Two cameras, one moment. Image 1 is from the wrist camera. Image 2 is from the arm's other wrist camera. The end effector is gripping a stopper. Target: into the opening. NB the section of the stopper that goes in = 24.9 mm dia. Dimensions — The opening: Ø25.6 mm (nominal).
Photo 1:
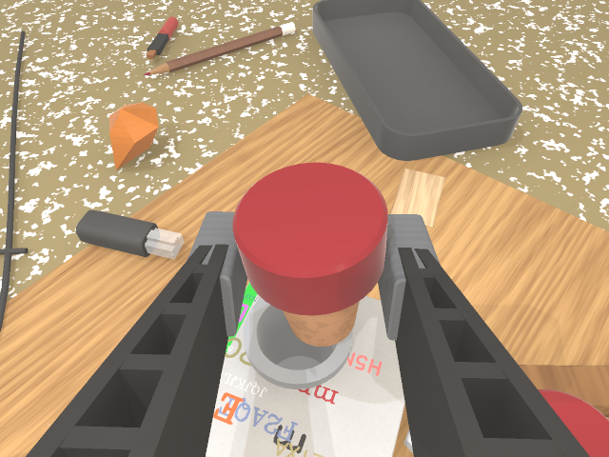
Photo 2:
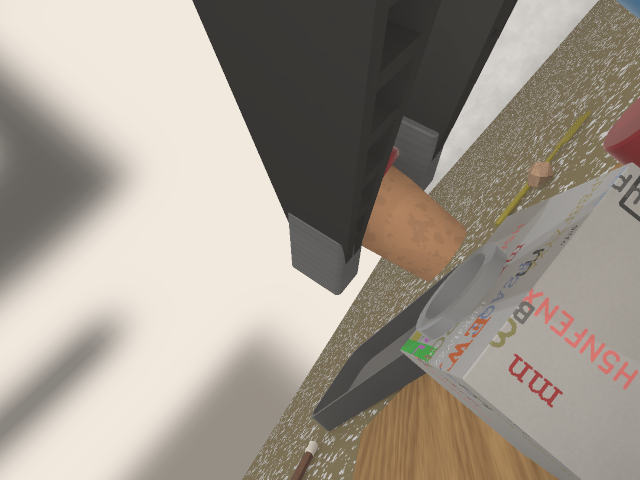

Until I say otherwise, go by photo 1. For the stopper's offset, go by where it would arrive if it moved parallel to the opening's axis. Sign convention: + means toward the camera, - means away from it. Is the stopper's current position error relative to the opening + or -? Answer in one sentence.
The error is -.

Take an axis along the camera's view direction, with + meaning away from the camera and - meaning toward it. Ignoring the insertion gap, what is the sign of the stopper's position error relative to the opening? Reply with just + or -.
+

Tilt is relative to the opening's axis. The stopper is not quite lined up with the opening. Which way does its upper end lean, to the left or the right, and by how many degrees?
To the left, 5°

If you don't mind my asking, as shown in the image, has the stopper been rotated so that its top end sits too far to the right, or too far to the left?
Its top end sits 5° too far to the left.

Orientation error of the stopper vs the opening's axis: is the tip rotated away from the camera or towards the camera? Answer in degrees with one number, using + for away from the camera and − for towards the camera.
0

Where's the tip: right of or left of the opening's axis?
right
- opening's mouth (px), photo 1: x=297, y=330
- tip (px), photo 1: x=322, y=316
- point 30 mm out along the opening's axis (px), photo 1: x=295, y=274
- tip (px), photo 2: x=445, y=254
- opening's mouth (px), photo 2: x=454, y=286
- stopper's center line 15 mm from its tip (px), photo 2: x=405, y=226
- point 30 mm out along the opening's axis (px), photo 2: x=375, y=220
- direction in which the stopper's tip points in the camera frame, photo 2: [0.82, 0.58, -0.02]
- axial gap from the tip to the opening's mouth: 7.2 mm
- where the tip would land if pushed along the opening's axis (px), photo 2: x=464, y=269
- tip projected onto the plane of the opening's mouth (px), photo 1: x=321, y=328
